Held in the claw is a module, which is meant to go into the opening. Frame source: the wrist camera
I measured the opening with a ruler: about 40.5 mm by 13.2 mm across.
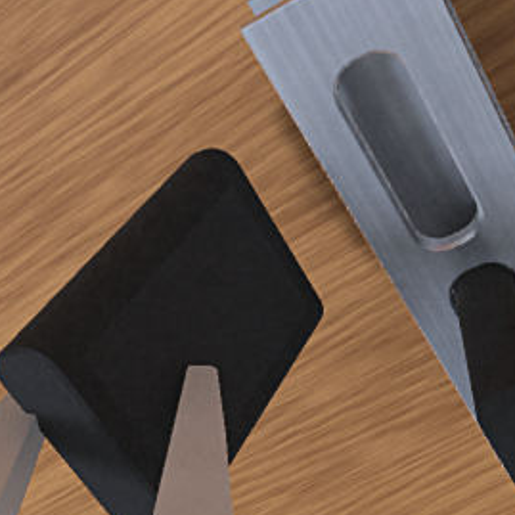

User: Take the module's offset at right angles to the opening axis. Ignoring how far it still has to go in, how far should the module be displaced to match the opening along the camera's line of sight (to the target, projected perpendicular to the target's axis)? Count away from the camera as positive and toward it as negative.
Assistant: -14.2 mm
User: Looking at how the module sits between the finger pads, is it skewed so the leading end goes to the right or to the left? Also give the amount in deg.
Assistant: 20.8 degrees right
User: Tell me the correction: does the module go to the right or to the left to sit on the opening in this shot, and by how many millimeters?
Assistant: To the right, 28.5 millimeters
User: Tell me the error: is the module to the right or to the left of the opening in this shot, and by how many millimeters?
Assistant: To the left, 28.5 millimeters
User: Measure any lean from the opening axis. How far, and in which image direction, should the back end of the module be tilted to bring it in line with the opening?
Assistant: 20.6° to the right
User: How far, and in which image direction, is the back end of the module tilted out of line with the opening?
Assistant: 20.6° to the left
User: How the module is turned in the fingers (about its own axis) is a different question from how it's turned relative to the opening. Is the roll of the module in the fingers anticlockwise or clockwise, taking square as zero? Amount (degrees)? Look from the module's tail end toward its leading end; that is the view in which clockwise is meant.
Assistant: 29.7 degrees anticlockwise
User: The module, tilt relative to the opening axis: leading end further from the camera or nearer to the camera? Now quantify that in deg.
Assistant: 7.1 degrees nearer
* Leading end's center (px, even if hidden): (257, 241)
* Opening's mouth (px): (411, 156)
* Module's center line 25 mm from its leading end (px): (196, 319)
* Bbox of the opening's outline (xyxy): [337, 54, 479, 247]
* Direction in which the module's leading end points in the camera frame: [0.34, -0.63, 0.70]
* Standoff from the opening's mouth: 7.3 mm
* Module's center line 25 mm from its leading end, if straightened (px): (247, 311)
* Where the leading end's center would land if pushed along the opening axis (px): (259, 223)
